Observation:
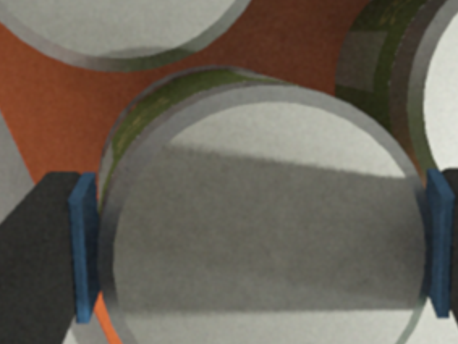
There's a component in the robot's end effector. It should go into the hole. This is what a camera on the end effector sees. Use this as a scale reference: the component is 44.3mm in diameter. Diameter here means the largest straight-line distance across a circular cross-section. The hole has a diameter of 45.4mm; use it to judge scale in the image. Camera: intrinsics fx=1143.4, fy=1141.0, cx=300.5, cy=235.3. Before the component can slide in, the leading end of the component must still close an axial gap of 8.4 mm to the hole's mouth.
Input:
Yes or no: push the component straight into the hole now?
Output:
Yes. It's lined up and straight, so push it straight in.

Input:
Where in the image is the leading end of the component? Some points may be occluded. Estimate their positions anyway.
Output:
(220, 189)

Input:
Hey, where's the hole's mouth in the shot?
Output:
(217, 184)

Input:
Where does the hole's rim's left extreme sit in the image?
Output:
(97, 186)

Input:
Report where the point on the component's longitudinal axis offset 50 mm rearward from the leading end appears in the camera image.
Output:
(255, 237)

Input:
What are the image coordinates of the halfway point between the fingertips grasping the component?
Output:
(262, 227)

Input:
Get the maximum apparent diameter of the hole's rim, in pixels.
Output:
236 px

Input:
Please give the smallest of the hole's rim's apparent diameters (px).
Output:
232 px

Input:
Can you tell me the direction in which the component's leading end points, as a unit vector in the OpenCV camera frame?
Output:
[-0.17, -0.18, 0.97]

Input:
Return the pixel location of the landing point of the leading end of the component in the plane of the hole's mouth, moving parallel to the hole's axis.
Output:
(216, 183)
